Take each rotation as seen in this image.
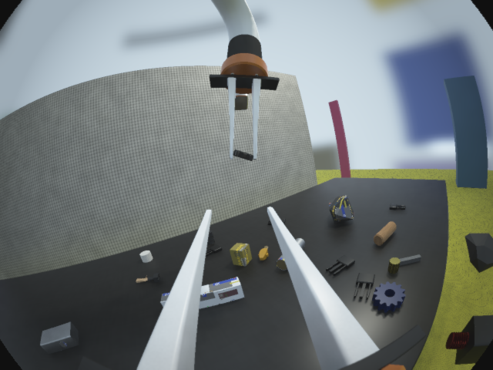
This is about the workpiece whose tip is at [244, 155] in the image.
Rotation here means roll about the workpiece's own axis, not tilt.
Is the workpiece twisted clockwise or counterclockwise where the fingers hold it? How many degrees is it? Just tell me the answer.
clockwise, 16°
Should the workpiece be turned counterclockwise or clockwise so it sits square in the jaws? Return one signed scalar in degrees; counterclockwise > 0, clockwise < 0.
16
